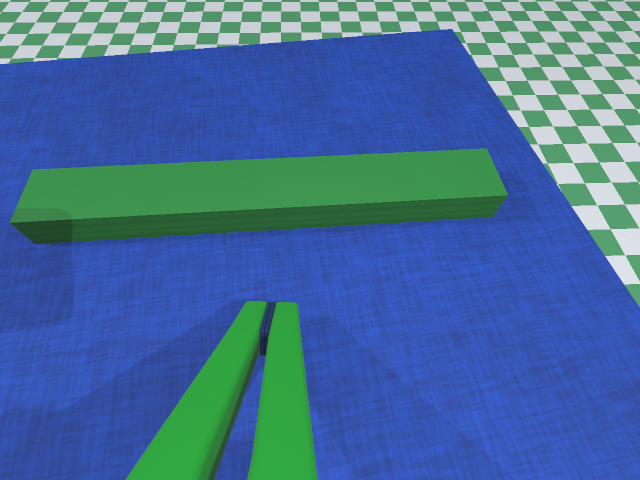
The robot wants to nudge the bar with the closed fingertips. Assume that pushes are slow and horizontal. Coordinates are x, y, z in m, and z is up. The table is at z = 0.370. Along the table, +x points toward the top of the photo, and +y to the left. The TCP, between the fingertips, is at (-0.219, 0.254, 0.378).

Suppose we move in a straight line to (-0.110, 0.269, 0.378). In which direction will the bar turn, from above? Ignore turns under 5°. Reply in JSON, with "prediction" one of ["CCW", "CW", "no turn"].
{"prediction": "CW"}

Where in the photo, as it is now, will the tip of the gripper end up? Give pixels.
(258, 125)

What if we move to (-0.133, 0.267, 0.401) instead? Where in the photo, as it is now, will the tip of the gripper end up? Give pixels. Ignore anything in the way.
(252, 118)

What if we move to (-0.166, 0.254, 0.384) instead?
(278, 198)
